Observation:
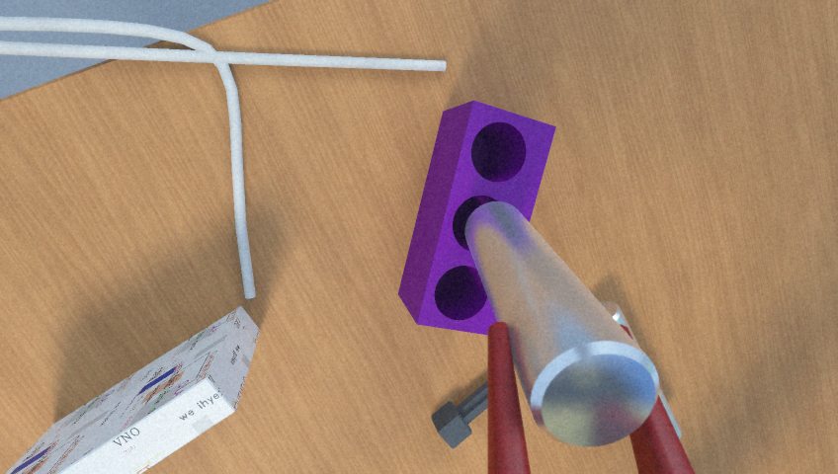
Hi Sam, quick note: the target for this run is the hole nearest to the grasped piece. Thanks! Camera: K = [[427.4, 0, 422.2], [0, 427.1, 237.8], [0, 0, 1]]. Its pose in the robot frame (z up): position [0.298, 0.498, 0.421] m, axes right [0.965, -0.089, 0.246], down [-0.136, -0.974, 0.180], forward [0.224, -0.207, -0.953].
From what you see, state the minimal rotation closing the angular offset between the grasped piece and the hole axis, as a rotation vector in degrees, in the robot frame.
[-8, 13, 0]

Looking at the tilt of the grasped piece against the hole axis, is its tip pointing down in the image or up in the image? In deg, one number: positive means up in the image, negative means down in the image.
13

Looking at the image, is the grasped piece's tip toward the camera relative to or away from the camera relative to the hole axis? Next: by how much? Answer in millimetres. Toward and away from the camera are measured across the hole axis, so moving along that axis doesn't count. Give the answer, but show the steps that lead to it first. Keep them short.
Tip at [494, 229], hole at [480, 224]
Gap along the axis ≈ 11.2 mm
Pushed straight in, it lands at [485, 226]
Its miss has a component of 6.0 px away from the camera
Scale that way ≈ 1.72 px/mm
Offset = 6.0 / 1.72 = 3.5 mm
So: away, 3.5 mm

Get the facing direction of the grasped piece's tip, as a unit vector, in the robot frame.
[0.22, 0.14, -0.96]

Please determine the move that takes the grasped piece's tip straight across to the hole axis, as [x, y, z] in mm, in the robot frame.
[-3.2, 1.4, 0.0]

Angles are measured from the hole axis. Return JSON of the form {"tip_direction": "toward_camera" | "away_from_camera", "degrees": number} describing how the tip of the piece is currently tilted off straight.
{"tip_direction": "away_from_camera", "degrees": 8}

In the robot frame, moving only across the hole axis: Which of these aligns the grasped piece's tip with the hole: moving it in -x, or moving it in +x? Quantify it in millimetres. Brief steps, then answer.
Move down in the image ≈ 0.3 mm, along [-0.46, -0.89, 0.00]
Move away from the camera ≈ -3.5 mm, along [0.89, -0.46, 0.00]
x: 0.3 × -0.46 + -3.5 × 0.89 = -3.3 mm
So: -x, 3.3 mm

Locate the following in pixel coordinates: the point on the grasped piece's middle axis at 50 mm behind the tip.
[518, 268]

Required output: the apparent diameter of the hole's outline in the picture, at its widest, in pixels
58 px

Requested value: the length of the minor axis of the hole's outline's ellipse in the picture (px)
53 px

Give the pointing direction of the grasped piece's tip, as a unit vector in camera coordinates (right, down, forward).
[-0.03, -0.34, 0.94]
